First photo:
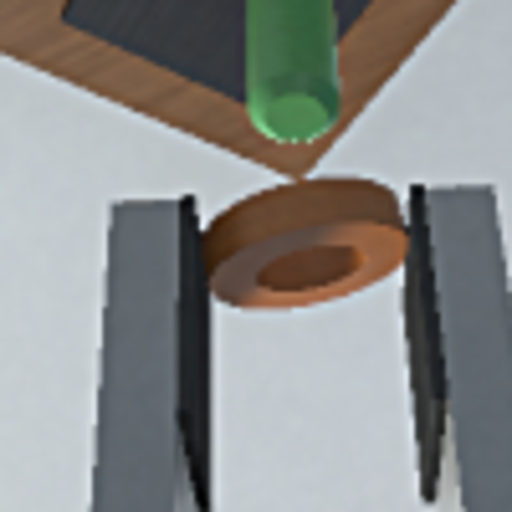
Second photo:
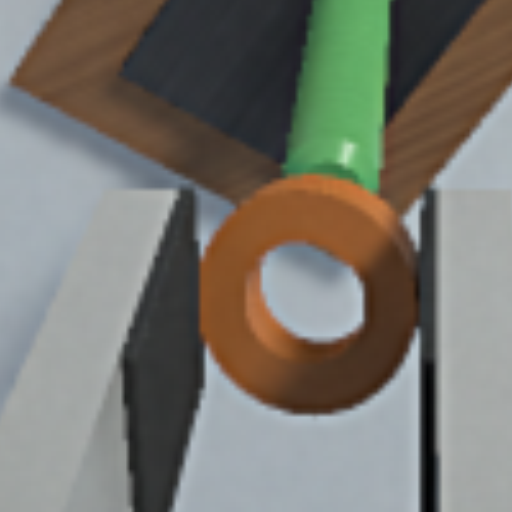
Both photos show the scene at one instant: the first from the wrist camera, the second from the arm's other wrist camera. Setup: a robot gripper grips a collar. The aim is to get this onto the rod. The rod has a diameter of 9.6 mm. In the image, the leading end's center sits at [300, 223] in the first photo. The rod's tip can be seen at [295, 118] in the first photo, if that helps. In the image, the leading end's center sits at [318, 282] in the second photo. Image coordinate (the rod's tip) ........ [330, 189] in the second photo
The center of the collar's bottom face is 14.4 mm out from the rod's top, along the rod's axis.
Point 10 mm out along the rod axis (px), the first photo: [298, 186]
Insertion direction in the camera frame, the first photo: [-0.05, -0.74, 0.67]
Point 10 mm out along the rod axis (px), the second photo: [322, 256]
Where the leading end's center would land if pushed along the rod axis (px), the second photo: [329, 183]
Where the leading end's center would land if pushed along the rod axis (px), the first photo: [295, 123]
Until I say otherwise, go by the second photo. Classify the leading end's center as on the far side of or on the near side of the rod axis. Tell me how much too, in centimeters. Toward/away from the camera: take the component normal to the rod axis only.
0.07 cm to the near side
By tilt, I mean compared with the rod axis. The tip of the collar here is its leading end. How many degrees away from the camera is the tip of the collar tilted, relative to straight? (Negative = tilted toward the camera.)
18.5°
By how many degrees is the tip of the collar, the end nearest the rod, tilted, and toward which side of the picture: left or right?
11.6° to the right
